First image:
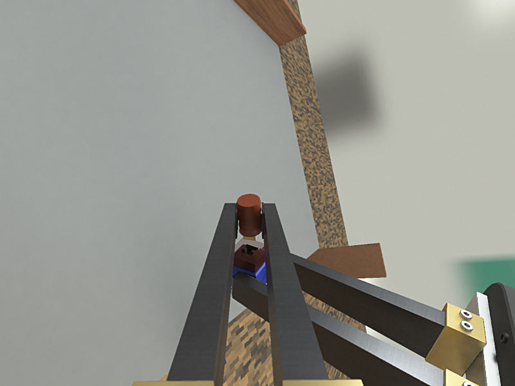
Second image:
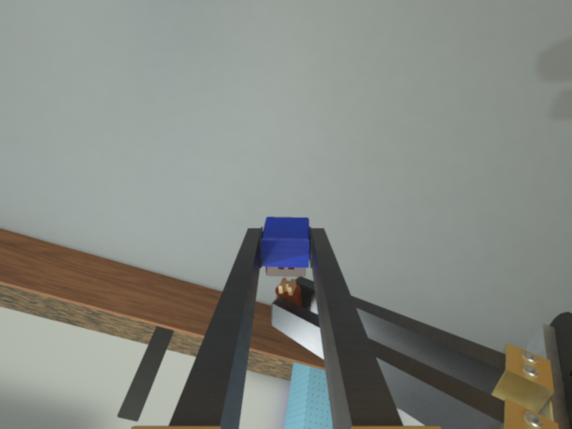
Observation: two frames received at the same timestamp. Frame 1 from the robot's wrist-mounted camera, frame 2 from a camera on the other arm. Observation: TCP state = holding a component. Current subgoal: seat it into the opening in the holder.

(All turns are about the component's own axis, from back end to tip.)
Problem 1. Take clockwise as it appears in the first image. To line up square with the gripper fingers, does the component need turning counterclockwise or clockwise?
counterclockwise
